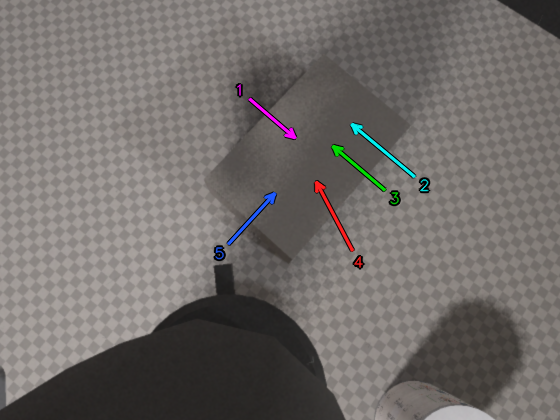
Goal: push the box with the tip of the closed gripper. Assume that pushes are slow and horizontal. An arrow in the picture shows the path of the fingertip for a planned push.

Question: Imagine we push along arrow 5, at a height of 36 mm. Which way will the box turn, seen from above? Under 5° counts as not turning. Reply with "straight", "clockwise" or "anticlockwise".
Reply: straight
